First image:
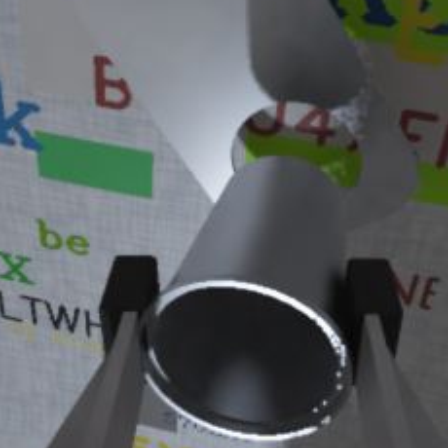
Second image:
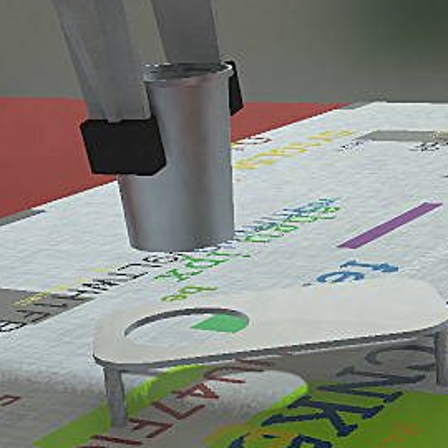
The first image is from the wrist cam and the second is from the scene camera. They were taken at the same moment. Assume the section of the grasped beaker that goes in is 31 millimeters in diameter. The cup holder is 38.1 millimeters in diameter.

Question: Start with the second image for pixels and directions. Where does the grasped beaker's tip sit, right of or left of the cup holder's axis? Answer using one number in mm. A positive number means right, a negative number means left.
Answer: 2
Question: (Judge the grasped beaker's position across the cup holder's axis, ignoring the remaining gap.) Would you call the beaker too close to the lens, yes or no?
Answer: Yes
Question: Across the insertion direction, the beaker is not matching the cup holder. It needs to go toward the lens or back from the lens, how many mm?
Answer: Back from the lens, 2 mm.
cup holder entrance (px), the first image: [295, 162]
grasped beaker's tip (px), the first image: [283, 210]
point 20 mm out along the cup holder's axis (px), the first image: [284, 200]
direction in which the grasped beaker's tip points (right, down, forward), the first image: [0.19, -0.49, 0.85]
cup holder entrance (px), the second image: [187, 326]
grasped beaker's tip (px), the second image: [182, 239]
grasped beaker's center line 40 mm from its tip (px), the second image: [166, 104]
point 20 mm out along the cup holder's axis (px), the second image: [179, 263]
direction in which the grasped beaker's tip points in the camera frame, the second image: [0.05, 0.95, 0.32]
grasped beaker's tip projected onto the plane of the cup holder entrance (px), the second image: [193, 327]
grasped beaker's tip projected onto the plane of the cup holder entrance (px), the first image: [298, 154]
